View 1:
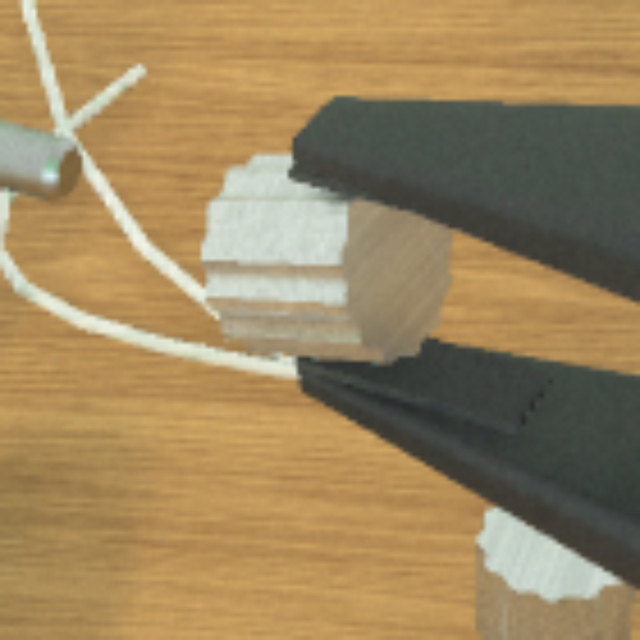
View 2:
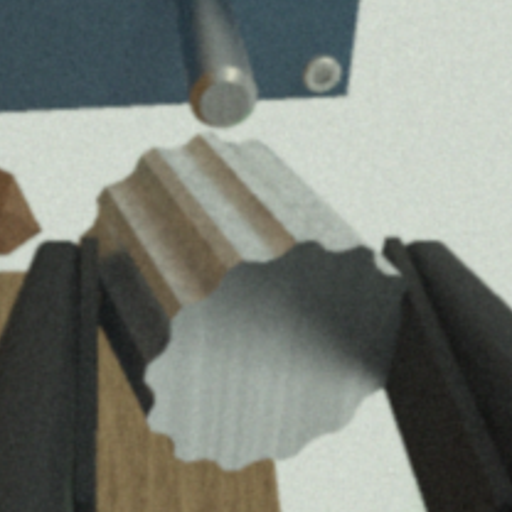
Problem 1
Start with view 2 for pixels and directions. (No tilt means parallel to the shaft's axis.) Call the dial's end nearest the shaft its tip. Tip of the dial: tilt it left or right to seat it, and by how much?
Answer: Right by 18°
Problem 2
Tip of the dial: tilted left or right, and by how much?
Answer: Left by 18°
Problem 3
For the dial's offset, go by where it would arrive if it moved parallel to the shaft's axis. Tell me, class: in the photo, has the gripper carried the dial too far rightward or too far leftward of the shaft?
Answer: It has carried it too far leftward.
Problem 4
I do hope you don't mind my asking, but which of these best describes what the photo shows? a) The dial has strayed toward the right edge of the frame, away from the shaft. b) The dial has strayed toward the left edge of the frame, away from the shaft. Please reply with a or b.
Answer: b
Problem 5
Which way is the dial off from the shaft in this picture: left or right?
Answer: left
